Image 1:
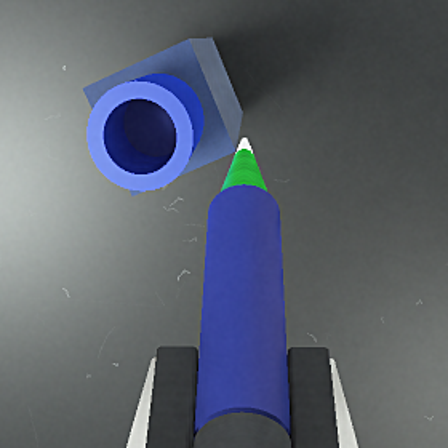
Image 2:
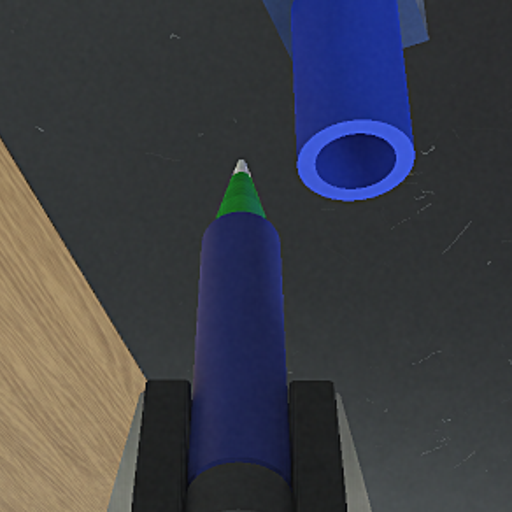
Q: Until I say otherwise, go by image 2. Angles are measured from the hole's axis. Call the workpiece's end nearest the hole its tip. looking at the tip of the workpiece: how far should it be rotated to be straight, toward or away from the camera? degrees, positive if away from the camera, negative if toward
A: -21°

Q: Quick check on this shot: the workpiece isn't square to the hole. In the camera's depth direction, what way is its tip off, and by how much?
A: Away from the camera, 21°

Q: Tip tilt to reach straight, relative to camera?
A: 21° toward the camera.

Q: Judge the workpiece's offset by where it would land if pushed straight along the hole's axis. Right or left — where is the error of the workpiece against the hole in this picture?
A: Left

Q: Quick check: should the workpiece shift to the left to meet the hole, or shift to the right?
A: It should shift to the right.

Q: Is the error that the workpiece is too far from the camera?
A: No

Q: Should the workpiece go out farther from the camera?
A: Yes

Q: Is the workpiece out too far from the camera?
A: No
